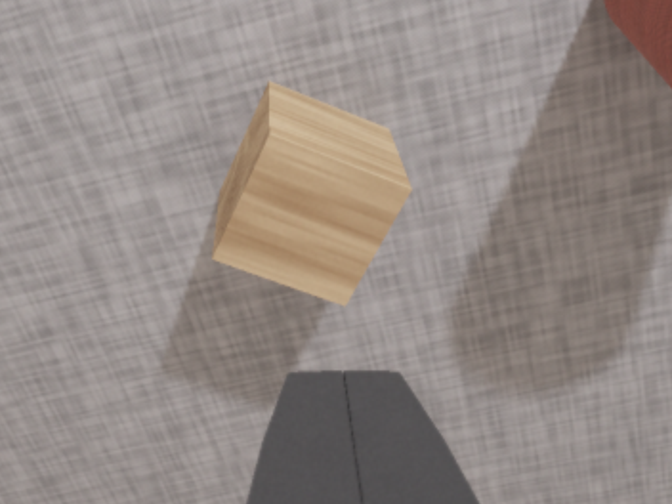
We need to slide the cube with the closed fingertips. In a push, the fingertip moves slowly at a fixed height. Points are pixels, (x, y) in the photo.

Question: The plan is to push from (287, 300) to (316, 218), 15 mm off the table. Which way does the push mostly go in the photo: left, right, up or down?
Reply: up

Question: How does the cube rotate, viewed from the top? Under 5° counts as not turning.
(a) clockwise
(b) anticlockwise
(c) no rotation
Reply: b
